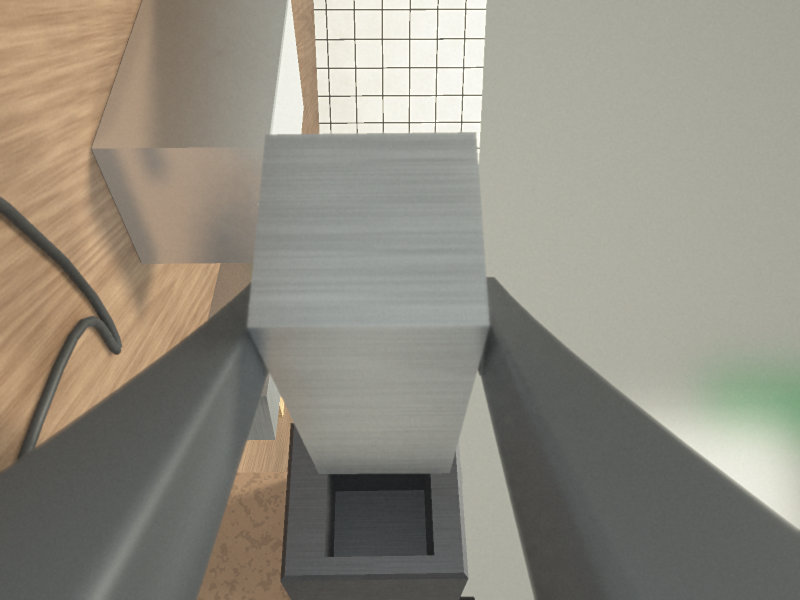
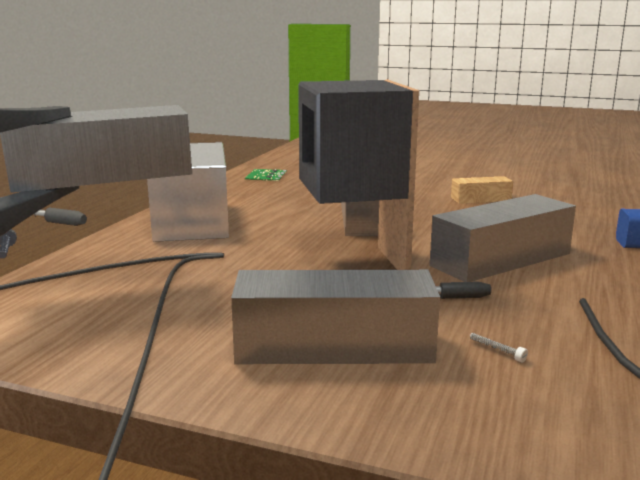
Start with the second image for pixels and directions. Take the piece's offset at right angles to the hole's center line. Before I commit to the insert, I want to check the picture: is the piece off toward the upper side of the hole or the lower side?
It's off toward the upper side in the picture.
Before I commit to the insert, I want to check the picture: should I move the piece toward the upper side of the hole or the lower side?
Move it toward the lower side in the picture.
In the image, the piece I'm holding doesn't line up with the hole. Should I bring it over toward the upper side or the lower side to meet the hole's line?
lower
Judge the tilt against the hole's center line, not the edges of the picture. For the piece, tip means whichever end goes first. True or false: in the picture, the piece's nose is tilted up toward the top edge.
True
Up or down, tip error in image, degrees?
Up 3°
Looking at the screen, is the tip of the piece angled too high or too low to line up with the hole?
Too high
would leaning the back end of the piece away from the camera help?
yes
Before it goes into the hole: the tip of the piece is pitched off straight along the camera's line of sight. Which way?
Away from the lens
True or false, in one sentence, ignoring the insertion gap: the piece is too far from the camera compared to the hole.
True, it is too far from the camera.
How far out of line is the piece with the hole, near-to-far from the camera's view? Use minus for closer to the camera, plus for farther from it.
+2.6 mm
